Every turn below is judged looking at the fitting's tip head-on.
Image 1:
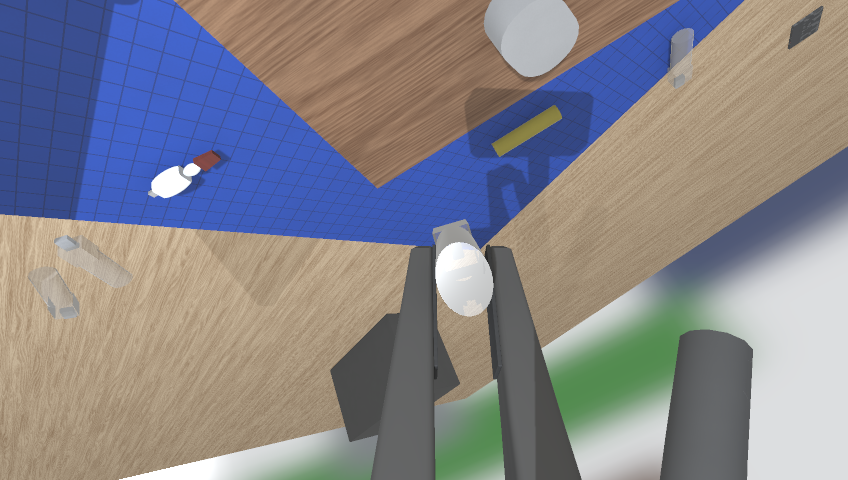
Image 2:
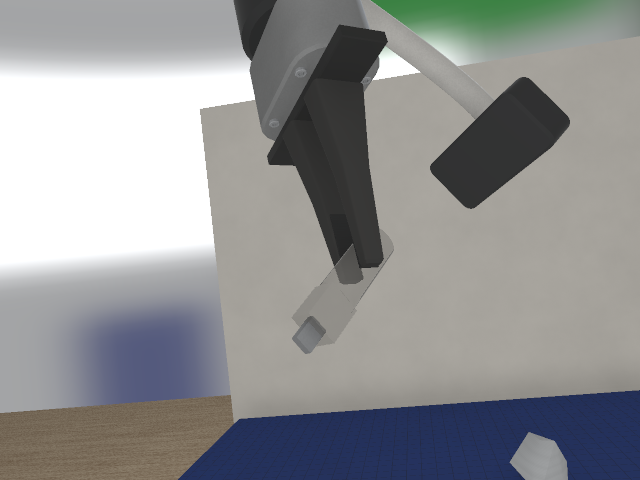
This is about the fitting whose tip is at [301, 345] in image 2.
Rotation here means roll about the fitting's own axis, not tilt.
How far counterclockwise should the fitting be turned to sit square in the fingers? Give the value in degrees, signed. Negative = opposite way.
17
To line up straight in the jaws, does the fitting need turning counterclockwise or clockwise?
counterclockwise
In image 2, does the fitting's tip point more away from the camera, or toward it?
toward
